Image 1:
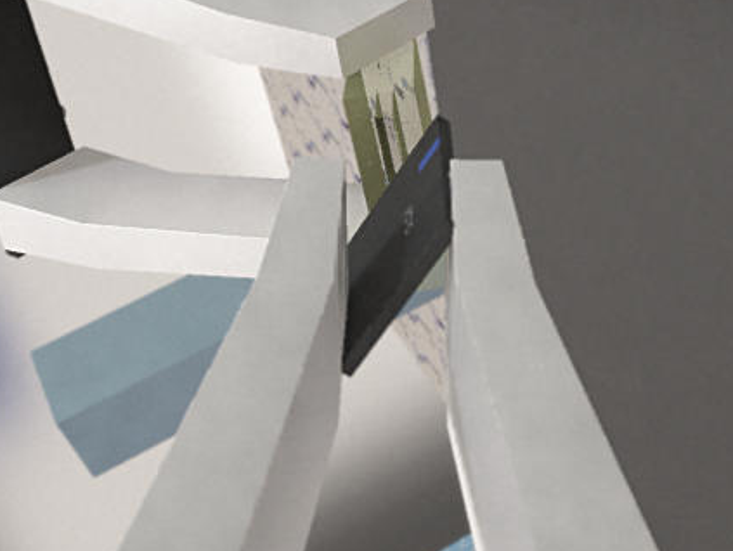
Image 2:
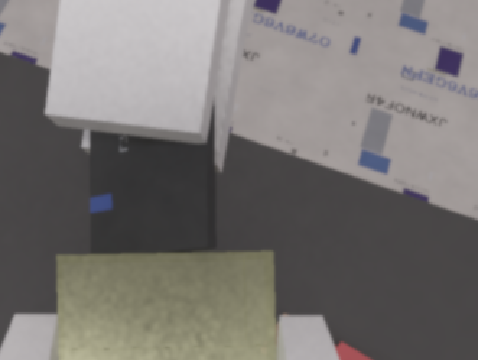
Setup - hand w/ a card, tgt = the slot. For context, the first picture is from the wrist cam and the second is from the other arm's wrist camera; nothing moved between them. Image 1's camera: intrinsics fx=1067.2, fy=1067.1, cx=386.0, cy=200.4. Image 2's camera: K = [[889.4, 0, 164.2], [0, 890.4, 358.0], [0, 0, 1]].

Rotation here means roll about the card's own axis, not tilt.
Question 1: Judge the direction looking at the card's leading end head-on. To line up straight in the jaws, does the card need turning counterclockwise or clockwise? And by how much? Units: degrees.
Clockwise, 31.2 degrees
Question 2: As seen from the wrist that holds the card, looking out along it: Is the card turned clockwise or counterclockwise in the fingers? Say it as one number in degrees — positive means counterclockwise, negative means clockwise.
-31.2
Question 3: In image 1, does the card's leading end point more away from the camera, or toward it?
Away
